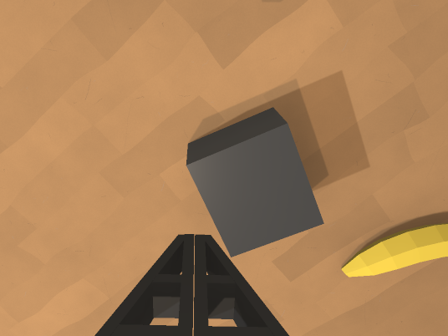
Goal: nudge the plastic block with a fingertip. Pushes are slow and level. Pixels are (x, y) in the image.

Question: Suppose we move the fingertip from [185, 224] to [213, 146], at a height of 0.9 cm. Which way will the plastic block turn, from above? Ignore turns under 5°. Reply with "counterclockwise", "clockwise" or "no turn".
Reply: clockwise

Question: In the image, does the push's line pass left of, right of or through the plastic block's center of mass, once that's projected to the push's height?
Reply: Left of it

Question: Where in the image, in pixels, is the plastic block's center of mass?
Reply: [252, 181]

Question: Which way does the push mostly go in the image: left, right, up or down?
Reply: up
